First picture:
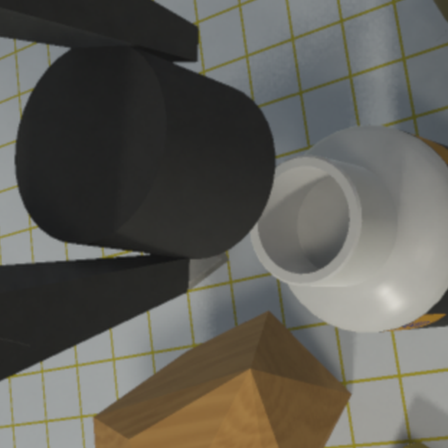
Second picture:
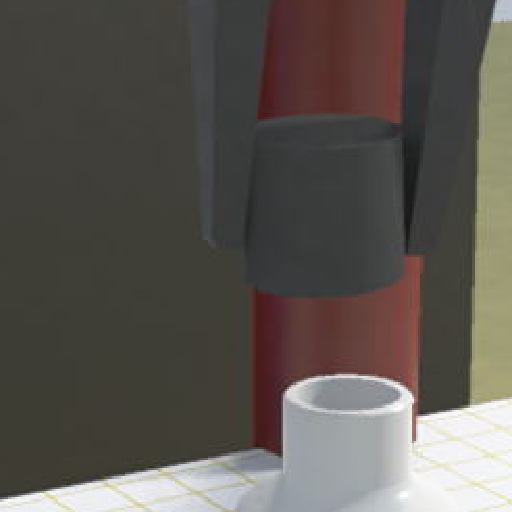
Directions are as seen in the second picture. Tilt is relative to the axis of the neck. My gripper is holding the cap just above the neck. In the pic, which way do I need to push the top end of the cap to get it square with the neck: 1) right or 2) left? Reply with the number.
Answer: 1

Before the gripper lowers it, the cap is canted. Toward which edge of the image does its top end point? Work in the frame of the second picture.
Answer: Left

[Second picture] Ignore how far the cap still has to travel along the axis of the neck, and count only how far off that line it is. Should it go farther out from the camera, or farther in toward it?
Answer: Farther out from the camera, 7.2 mm.

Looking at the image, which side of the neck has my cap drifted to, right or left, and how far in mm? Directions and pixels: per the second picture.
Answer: Left, 5.1 mm

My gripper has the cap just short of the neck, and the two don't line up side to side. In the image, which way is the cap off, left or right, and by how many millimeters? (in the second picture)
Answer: Left, 5.1 mm

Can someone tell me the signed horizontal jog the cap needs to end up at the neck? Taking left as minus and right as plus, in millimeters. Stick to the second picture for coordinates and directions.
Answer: +5.1 mm
